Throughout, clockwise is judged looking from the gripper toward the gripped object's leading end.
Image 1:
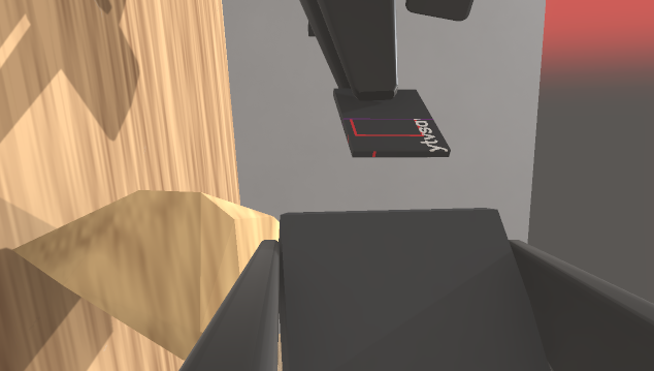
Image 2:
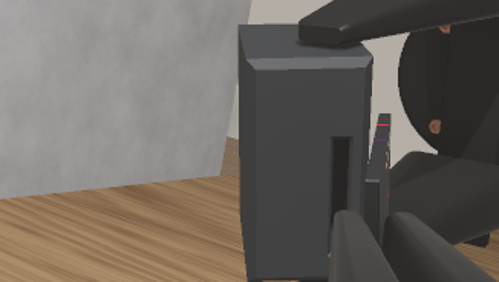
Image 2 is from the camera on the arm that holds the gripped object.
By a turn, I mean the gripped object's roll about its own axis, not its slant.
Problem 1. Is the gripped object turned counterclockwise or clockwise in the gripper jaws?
Counterclockwise
